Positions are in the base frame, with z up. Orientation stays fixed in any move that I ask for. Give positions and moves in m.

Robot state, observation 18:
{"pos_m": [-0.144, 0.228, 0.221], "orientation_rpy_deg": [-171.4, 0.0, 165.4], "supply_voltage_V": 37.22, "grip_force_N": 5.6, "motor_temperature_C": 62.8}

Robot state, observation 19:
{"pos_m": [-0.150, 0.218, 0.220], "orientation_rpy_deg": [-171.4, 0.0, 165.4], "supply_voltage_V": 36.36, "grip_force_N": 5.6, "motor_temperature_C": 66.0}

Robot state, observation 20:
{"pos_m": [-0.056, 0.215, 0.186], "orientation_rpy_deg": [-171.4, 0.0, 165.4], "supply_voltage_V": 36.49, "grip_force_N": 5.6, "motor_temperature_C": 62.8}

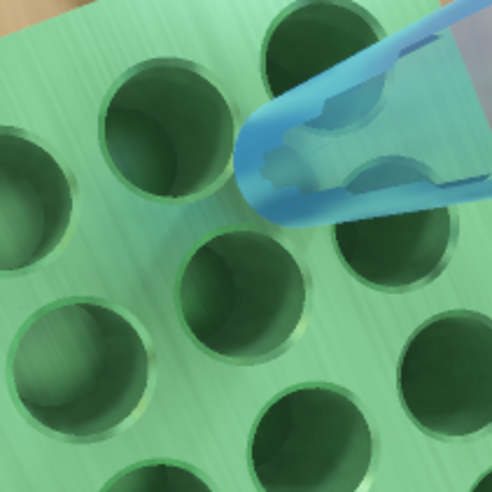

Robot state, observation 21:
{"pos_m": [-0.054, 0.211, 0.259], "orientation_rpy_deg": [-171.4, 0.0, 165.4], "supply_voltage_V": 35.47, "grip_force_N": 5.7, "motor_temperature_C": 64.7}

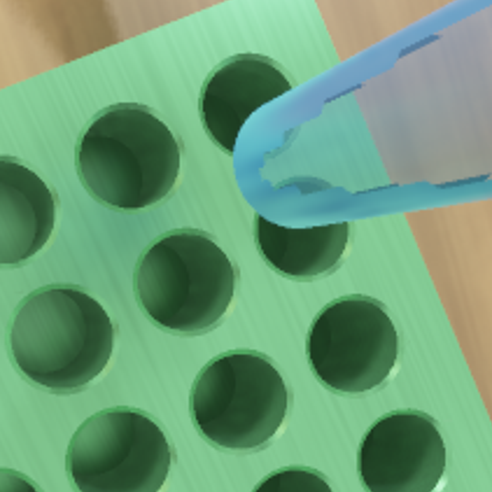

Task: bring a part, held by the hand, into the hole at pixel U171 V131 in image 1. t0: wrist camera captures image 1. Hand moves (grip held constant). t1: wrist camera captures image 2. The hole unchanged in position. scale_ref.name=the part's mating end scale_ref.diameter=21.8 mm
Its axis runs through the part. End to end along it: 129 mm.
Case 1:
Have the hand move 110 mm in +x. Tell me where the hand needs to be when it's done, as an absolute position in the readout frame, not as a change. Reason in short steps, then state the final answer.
Now at [-0.054, 0.211, 0.259]
Move by [0.110, 0.000, 0.000]
x: -0.054 + 0.110 = 0.056
y: 0.211 + 0.000 = 0.211
z: 0.259 + 0.000 = 0.259
So: [0.056, 0.211, 0.259]
